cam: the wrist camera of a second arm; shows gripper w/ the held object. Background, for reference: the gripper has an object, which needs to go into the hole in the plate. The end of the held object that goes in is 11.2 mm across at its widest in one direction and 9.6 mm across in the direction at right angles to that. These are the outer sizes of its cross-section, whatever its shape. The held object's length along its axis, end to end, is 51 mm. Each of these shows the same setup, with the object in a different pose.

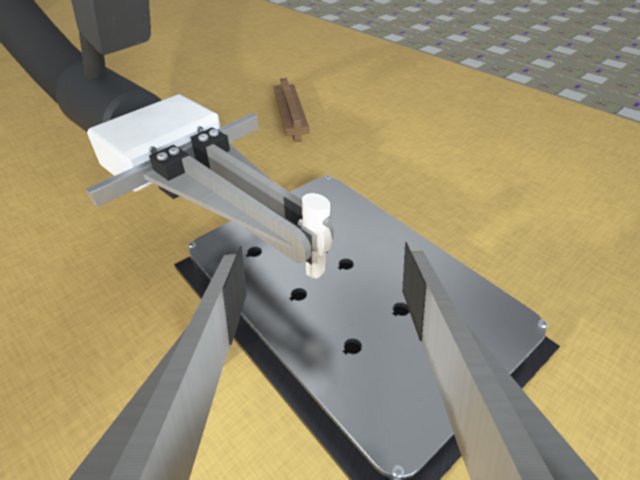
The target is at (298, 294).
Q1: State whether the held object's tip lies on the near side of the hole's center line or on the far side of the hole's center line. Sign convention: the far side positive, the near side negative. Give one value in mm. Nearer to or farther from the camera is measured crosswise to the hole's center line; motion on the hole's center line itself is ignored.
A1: -11.7
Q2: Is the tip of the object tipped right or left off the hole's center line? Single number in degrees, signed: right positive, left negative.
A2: 0
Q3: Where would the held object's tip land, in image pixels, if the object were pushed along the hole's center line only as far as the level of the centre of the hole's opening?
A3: (316, 309)

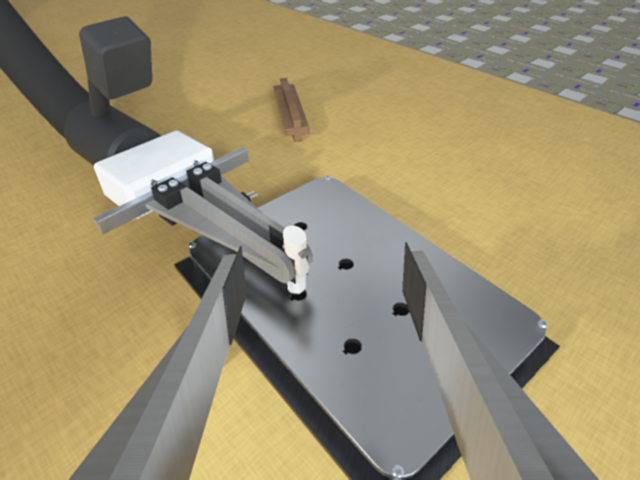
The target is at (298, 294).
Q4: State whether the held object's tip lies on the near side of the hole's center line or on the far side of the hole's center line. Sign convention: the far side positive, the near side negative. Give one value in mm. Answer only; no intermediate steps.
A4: 2.7
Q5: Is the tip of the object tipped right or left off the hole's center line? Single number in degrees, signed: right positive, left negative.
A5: 0
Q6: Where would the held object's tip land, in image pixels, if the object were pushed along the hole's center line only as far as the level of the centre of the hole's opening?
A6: (298, 290)

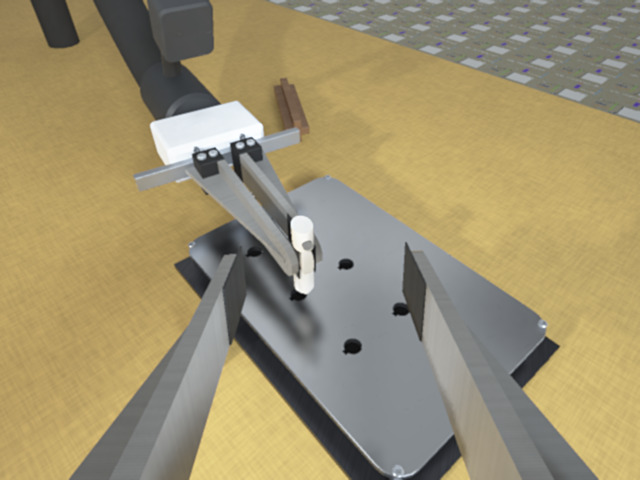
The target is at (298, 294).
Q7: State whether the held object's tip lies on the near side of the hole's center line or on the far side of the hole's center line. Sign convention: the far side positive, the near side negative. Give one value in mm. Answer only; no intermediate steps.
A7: -6.4
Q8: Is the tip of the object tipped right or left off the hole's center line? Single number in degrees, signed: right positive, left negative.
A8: 1
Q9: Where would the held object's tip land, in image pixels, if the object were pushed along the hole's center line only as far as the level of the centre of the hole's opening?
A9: (306, 302)

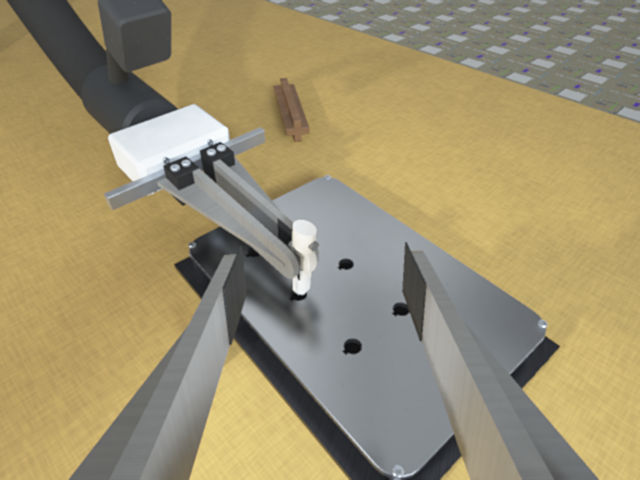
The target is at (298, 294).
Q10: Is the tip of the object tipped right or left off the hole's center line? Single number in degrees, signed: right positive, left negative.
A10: -3
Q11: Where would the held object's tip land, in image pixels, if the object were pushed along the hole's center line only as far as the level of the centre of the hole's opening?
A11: (302, 294)

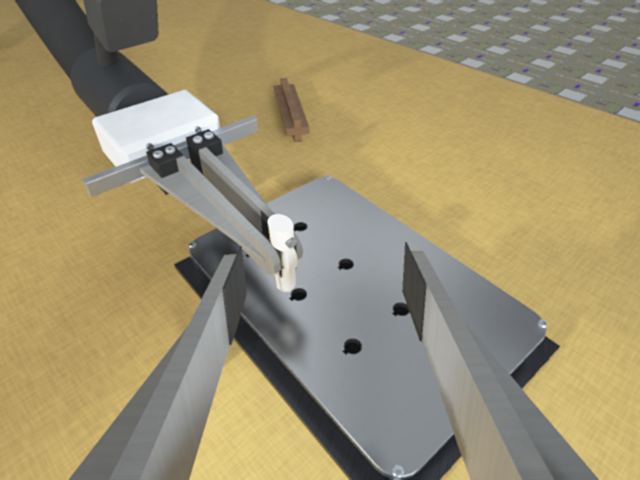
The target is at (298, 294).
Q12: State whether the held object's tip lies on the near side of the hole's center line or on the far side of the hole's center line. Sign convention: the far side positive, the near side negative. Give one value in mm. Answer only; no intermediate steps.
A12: -8.2
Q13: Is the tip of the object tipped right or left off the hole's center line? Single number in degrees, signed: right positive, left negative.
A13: 2
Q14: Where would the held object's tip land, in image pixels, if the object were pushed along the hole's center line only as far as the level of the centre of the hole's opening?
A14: (289, 305)

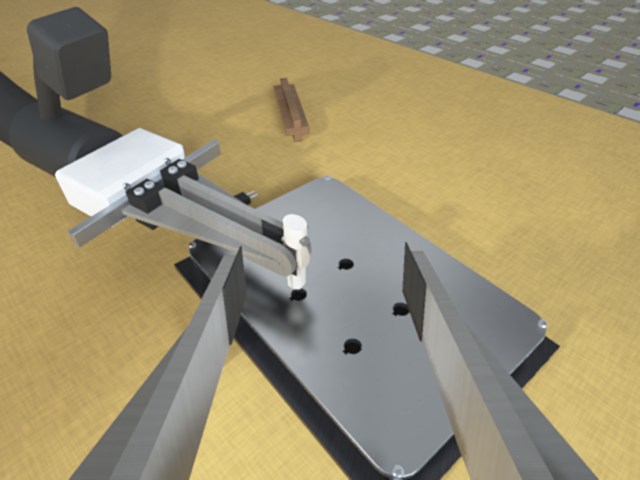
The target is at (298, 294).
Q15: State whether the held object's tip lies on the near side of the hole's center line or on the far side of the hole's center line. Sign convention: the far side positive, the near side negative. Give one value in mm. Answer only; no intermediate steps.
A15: 0.2
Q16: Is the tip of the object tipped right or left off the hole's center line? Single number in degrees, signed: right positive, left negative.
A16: 0
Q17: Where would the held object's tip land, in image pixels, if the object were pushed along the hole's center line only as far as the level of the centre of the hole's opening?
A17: (298, 294)

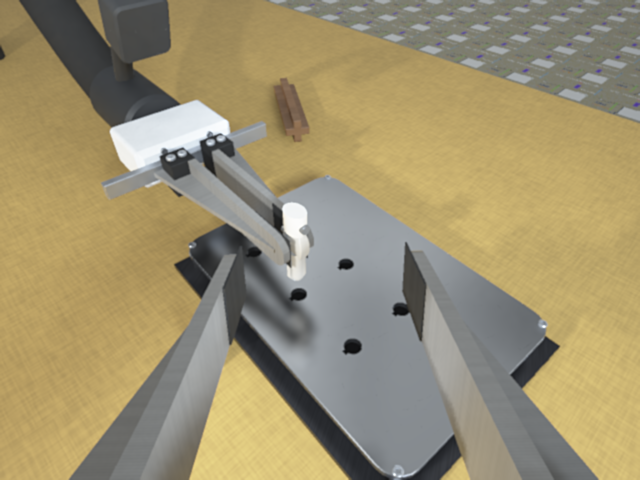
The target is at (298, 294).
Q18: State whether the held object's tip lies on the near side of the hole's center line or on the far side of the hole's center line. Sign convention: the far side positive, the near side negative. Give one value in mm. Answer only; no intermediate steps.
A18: 0.0
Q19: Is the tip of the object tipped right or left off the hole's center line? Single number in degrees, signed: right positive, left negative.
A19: 0
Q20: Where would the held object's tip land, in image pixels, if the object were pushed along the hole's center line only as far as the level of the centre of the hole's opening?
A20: (298, 294)

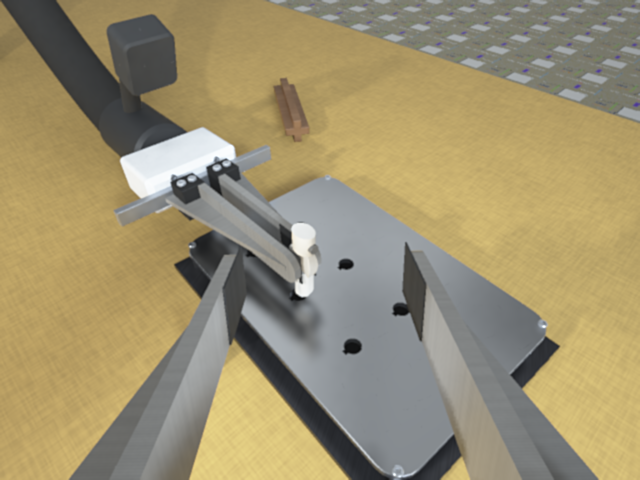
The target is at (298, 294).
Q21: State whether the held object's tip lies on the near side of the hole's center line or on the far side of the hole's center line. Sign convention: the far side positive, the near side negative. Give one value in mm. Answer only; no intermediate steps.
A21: -3.1
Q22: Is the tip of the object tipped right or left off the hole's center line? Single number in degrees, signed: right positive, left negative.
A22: 0
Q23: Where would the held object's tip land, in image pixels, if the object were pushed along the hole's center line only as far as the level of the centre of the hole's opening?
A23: (305, 297)
